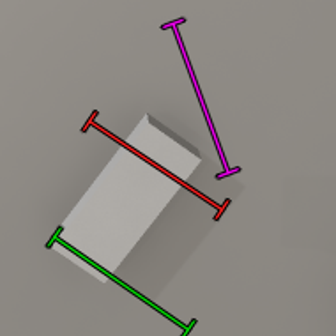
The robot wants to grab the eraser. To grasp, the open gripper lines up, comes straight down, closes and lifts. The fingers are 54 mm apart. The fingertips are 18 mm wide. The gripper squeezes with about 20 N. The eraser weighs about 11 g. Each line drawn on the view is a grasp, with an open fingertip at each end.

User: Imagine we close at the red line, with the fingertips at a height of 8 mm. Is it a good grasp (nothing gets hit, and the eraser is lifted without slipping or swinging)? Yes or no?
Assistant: Yes
